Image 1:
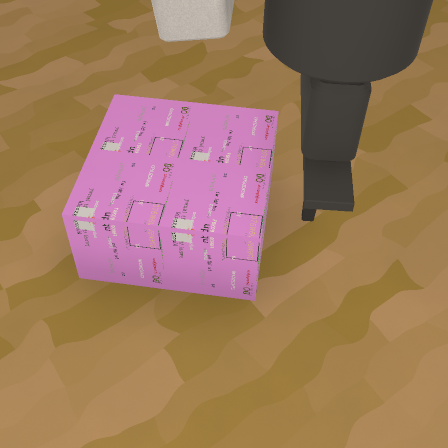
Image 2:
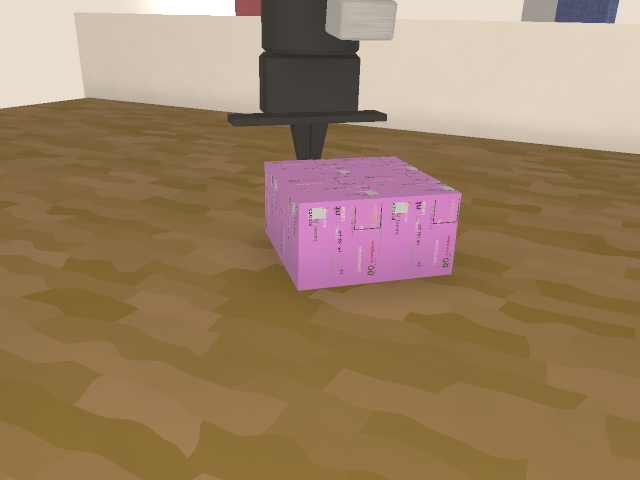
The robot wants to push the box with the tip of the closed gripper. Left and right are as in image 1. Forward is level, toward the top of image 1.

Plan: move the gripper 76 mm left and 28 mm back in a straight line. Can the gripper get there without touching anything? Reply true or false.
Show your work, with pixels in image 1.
Path of the gripper's tip: (307, 218) to (186, 251)
Height above the table: 6 mm to 6 mm
After 24 mm, a finger hits the box at (271, 158).
Answer: false
